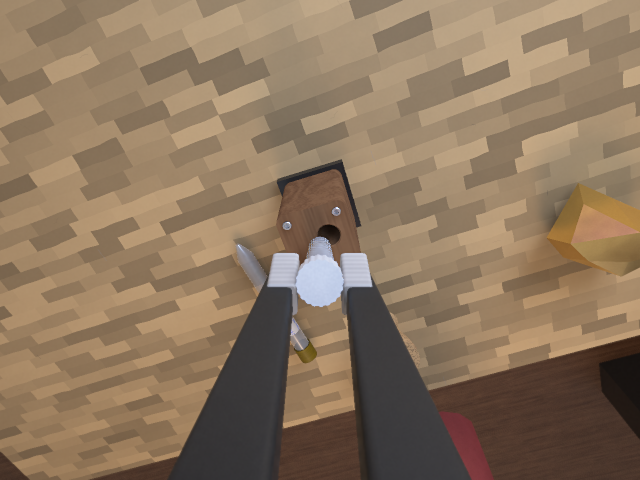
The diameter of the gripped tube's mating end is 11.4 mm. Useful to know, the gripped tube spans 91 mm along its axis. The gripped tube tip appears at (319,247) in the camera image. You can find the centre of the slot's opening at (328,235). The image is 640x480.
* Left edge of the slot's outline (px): (317,236)
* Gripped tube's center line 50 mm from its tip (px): (319,262)
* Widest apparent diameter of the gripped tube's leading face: 20 px
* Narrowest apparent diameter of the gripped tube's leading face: 20 px
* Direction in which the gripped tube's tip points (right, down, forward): [0.00, -0.10, 1.00]
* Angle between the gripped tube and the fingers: 23°
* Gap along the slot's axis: 3.5 mm
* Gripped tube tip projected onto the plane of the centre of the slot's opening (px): (319,244)
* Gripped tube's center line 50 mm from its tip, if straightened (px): (319,303)
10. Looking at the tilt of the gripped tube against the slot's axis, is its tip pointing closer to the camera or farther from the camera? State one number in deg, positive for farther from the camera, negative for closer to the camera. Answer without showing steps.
+20
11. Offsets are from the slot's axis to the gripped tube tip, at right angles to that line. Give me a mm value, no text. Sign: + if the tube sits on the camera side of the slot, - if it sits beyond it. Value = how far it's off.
-4.9
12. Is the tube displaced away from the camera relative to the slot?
Yes
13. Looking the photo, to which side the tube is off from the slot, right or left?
Left
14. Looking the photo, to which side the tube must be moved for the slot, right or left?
Right
